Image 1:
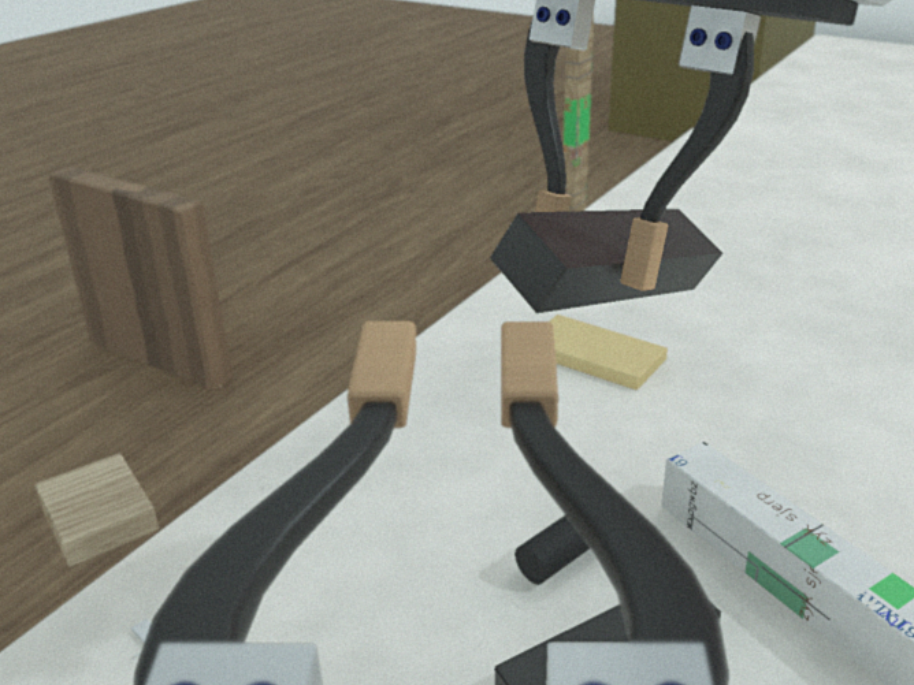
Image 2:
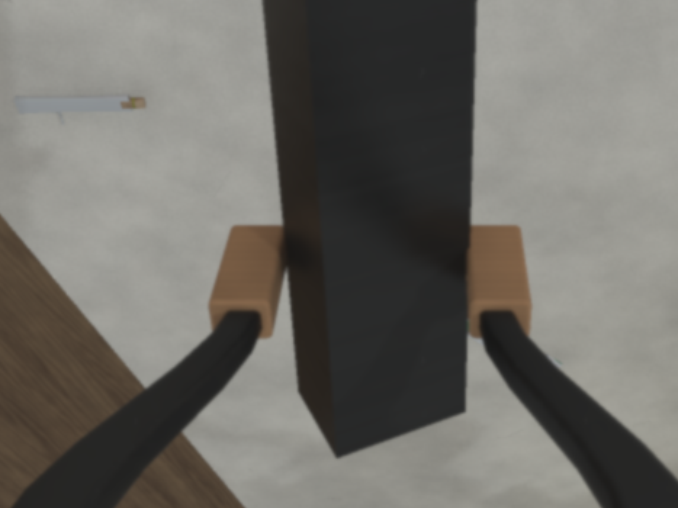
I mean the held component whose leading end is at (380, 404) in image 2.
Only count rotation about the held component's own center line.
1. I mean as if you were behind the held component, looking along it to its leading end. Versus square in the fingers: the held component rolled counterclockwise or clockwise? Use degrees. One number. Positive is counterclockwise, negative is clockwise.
27
